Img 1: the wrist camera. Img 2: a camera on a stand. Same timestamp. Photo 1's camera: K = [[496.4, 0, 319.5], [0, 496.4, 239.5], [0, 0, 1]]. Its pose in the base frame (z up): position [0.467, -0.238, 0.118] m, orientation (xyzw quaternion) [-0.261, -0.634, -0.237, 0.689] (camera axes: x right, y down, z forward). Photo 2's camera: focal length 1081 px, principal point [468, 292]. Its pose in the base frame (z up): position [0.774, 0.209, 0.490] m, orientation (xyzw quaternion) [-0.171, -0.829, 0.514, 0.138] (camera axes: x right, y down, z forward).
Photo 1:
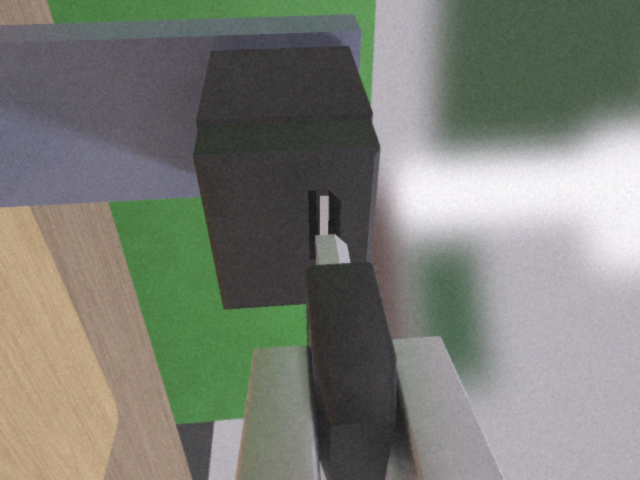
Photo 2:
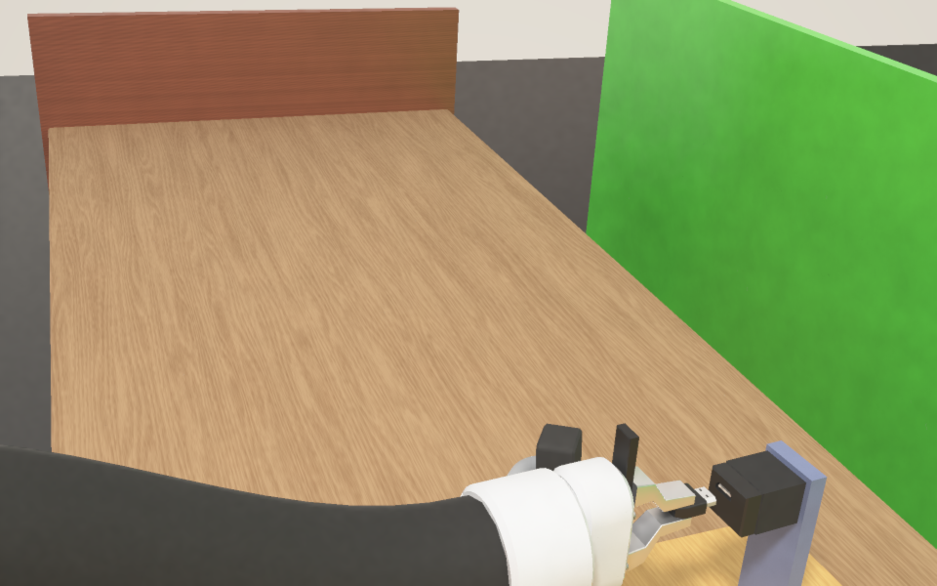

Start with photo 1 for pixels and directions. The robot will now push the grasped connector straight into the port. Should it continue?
Yes. It's lined up and straight, so guide it straight in.

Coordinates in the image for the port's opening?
[324, 226]

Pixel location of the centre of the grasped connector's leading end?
[330, 268]

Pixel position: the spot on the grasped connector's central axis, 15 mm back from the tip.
[343, 351]

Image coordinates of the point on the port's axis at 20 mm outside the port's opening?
[338, 320]

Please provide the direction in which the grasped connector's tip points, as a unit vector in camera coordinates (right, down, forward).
[-0.09, -0.66, 0.75]

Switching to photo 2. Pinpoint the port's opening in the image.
[723, 490]

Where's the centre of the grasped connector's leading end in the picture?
[709, 494]

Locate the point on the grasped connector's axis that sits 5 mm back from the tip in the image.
[702, 496]

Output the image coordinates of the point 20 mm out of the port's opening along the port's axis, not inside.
[695, 498]

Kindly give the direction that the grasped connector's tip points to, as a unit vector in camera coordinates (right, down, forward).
[0.90, -0.14, 0.41]

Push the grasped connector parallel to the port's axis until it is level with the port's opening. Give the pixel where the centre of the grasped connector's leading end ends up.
[723, 490]

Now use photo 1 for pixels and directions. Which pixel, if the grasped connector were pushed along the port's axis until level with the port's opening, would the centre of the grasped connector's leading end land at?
[324, 226]
